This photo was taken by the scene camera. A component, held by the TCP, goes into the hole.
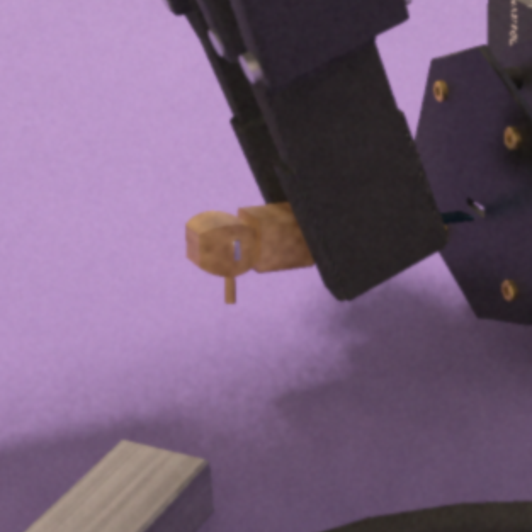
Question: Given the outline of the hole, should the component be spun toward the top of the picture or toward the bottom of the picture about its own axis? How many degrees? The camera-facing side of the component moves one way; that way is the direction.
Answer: Down, 10°

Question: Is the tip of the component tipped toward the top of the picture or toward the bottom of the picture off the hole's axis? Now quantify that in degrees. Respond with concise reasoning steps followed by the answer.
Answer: Tip at (467, 215)
50 mm back along its center line: (224, 242)
If it were straight, that would be at (226, 267)
The difference has a component of 24.4 px toward the top of the picture
At about 5.47 px/mm, that's 24.4 / 5.47 = 4.5 mm
Its rear end leans asin(4.5 / 50) = 5° that way, so its tip points toward the bottom of the picture
Answer: Down, 5°

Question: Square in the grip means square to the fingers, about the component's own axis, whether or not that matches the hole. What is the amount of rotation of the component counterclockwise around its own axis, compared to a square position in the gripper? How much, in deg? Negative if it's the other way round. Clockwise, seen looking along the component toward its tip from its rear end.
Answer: 10
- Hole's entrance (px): (475, 207)
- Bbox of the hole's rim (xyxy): [467, 197, 483, 216]
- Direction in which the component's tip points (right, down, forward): [0.90, -0.10, 0.43]
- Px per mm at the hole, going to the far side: 2.2
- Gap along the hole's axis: 1.6 mm
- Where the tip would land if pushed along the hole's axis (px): (475, 214)
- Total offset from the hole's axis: 1.6 mm
